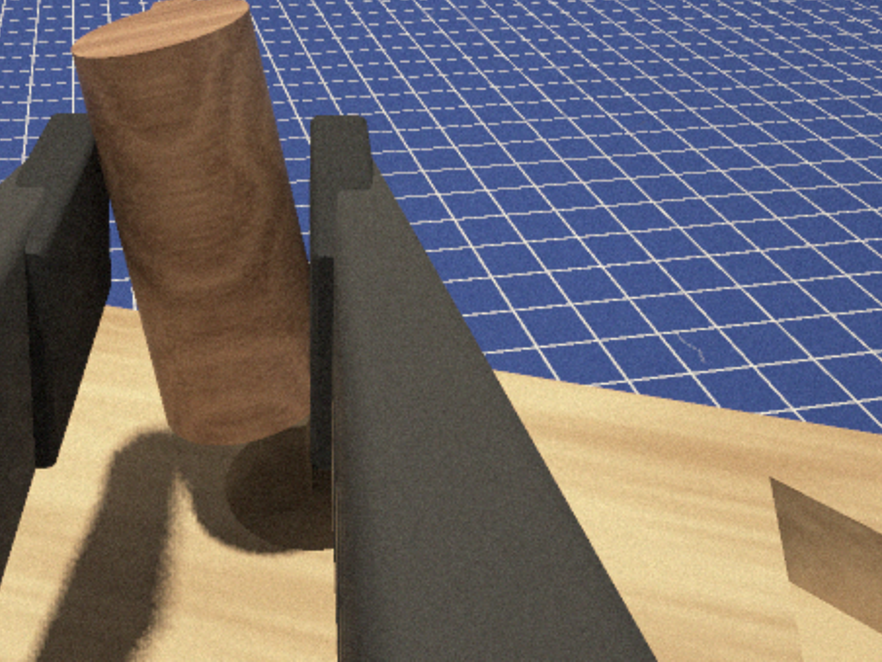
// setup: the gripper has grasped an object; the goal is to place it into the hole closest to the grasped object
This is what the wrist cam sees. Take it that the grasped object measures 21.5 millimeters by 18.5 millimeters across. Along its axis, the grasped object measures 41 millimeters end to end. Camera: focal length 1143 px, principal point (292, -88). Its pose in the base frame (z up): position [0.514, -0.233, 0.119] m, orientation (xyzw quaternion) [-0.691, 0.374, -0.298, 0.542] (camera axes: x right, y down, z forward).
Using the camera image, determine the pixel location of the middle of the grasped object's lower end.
(249, 389)
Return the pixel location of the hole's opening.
(310, 483)
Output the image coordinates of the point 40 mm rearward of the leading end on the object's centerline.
(162, 35)
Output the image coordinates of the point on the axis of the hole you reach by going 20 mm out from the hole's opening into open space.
(312, 328)
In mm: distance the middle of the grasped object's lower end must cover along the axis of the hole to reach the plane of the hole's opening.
15.4 mm
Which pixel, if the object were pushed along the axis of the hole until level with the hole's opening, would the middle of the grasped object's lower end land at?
(250, 512)
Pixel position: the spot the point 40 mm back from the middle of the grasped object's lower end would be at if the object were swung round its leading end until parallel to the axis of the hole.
(248, 36)
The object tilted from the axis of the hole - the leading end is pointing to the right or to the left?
Right
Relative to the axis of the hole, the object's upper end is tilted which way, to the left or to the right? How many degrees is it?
Left, 13 degrees
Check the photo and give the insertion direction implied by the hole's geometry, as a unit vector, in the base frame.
[0.00, 0.00, -1.00]
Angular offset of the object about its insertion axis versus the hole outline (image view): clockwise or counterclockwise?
counterclockwise
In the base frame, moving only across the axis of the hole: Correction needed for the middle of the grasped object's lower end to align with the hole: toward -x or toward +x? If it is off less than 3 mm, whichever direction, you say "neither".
+x
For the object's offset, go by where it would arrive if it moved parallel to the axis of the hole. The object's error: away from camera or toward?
Toward the camera.
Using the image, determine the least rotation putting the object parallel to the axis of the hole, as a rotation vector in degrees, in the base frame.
[13, 3, 0]
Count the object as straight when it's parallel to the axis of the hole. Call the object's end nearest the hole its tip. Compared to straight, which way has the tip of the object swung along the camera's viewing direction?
Toward the camera
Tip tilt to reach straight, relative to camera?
5° away from the camera.
